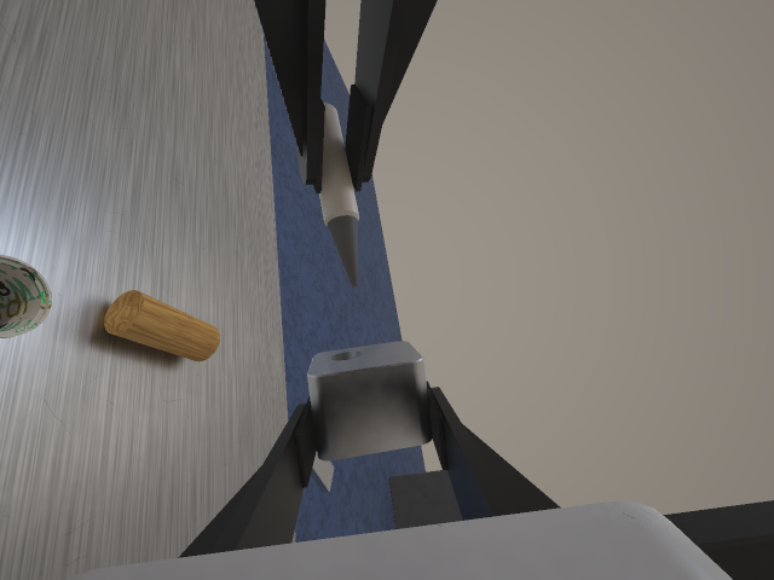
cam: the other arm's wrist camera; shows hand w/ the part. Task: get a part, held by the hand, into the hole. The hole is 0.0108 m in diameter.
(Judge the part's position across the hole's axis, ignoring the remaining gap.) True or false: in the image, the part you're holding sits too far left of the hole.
False
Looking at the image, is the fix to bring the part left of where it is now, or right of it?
The fix is to bring it left.
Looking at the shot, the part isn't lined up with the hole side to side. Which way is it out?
Right
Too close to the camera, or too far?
Too close.
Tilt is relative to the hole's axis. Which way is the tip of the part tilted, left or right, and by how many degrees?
Right, 3 degrees
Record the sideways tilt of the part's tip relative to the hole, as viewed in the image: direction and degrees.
Right, 3°
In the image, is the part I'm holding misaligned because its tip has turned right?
Yes
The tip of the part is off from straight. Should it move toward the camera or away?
away
